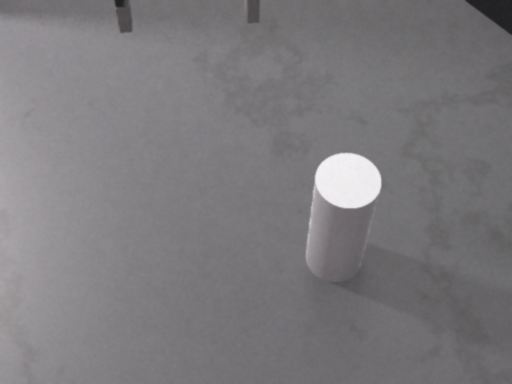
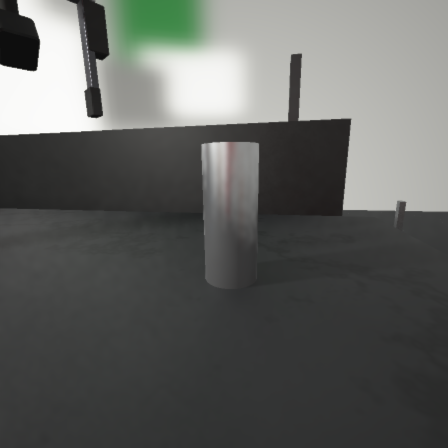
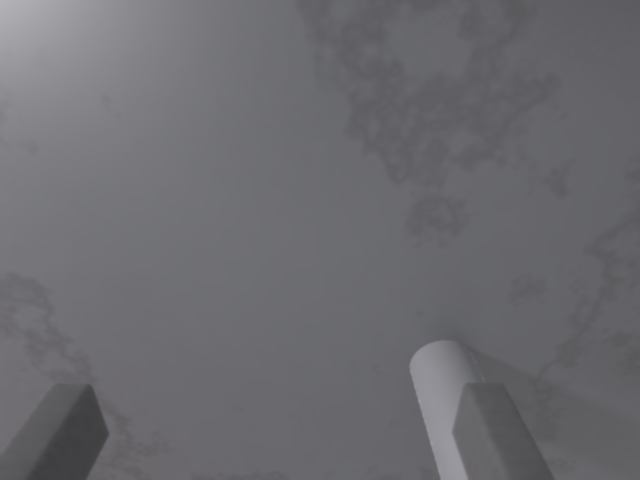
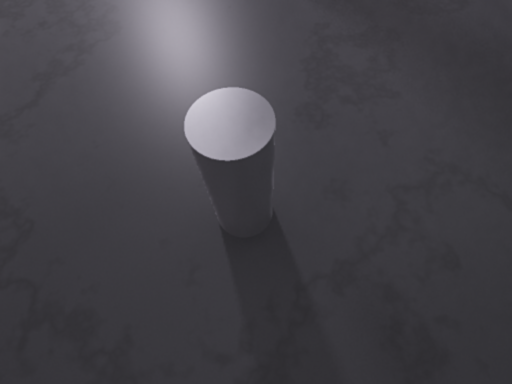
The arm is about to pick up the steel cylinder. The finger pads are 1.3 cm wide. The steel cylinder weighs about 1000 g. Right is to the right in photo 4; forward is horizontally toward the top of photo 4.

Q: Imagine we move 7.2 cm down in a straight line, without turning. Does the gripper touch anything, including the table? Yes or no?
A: No
